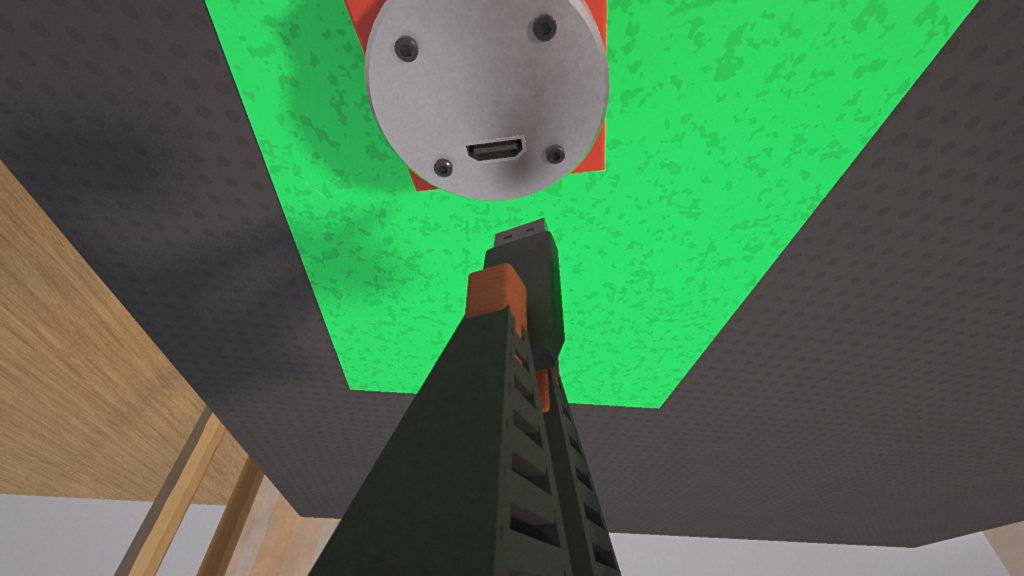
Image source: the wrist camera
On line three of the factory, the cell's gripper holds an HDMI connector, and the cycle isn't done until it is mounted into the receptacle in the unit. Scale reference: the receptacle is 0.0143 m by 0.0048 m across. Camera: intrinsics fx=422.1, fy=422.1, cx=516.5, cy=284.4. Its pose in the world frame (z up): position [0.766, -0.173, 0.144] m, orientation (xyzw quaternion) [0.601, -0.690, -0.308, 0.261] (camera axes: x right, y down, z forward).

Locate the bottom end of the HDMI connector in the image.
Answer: (522, 231)
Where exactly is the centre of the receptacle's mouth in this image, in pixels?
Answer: (495, 150)
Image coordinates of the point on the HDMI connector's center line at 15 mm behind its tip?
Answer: (521, 264)
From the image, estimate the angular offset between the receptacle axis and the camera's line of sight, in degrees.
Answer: 30°
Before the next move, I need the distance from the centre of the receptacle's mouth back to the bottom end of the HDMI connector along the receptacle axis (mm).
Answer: 12.0 mm
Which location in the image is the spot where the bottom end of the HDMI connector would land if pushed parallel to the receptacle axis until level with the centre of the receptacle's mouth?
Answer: (522, 204)
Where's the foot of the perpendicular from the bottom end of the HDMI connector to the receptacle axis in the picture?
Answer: (492, 177)
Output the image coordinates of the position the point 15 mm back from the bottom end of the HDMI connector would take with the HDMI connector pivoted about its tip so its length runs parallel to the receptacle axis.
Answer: (522, 272)
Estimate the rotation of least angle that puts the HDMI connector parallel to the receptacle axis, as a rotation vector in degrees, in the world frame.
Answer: [0, -10, 0]
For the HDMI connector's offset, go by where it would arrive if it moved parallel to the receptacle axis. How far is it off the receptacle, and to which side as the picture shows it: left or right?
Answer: 8.0 mm to the right
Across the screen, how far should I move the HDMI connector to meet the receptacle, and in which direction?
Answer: 8.0 mm to the left
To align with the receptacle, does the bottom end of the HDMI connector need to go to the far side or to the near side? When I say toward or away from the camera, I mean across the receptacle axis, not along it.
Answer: near side
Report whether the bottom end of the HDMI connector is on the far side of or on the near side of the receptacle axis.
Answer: far side
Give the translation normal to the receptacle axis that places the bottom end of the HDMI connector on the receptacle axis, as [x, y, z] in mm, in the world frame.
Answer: [17.9, 4.8, 0.0]
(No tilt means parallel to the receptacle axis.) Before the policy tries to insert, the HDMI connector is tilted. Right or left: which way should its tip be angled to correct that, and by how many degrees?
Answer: Left, 2 degrees
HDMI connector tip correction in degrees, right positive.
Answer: -2
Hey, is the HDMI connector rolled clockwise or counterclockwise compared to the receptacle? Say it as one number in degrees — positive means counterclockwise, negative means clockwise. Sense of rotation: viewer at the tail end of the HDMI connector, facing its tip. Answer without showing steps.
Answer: +14
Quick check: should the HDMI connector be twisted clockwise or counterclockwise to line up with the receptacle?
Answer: clockwise
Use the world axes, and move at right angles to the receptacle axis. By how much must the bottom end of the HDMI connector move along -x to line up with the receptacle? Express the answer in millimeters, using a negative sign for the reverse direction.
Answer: -17.9
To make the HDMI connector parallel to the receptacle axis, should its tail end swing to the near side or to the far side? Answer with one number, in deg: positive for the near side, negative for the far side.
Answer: -10
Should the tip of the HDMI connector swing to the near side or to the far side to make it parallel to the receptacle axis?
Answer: near side
